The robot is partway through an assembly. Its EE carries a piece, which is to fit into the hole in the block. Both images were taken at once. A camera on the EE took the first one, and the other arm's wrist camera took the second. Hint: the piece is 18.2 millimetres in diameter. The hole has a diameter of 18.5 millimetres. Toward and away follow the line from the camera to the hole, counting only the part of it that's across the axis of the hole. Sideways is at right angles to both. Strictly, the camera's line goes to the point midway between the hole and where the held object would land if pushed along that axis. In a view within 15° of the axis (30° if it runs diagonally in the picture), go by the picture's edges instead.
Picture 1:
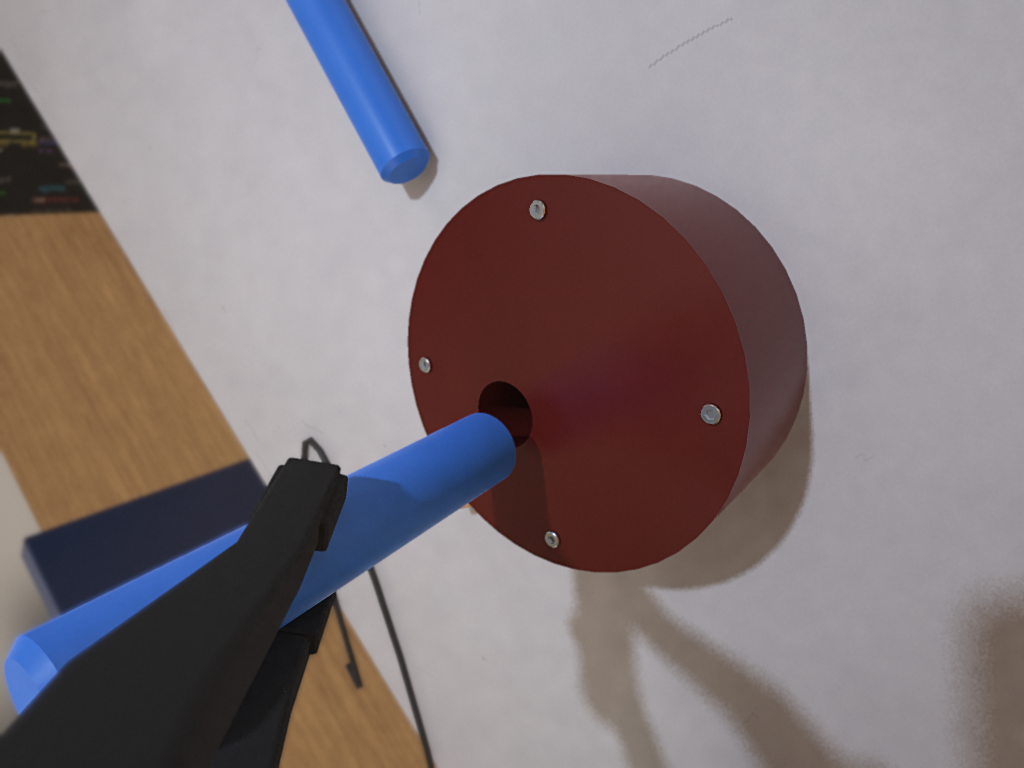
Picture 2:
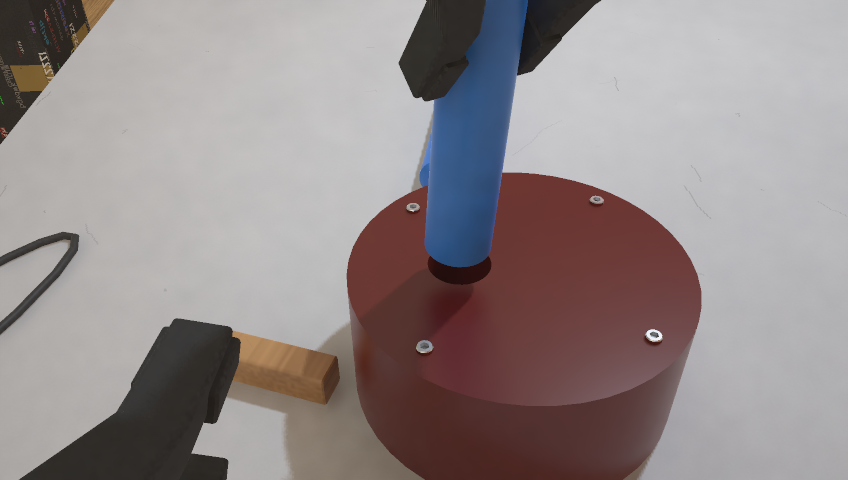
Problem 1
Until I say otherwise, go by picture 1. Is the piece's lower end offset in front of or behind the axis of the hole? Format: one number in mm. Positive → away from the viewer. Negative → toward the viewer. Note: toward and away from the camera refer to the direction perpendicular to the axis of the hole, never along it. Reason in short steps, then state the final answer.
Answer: Picture 1: leading end at (490, 444), hole at (504, 414)
Picture 2: leading end at (457, 249), hole at (459, 263)
Let g be the gap along the axis, d the offset away from picture 1's camera, and s the offset downward in picture 1
s ≈ 5.6 mm
In picture 1 it looks 6.4 mm out along the axis: 0.68 g + 0.73 d - 0.02 s = 6.4
In picture 2 it looks -0.8 mm across the axis (right is positive): -0.99 d - 0.17 s = -0.8
Solving: g = 9.7 mm, d = -0.2 mm
Answer: -0.2
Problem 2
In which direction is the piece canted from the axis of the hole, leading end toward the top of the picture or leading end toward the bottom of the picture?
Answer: up
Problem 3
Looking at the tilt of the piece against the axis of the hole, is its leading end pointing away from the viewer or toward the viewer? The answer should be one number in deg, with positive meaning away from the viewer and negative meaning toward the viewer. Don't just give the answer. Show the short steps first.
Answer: If it were straight, the piece would be seen about 45° from end-on
It's seen about 41° from end-on
Its tail end leans 45 - 41 = 4° toward the viewer, so its leading end points away from the viewer
Answer: 4
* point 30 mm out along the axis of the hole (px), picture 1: (423, 450)
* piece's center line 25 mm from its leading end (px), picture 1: (425, 482)
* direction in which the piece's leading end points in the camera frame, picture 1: [0.55, -0.26, 0.80]
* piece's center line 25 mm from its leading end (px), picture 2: (465, 176)
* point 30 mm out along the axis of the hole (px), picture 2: (462, 176)
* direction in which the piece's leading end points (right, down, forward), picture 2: [-0.05, 0.74, 0.67]
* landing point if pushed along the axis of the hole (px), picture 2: (456, 275)
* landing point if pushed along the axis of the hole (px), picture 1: (513, 433)
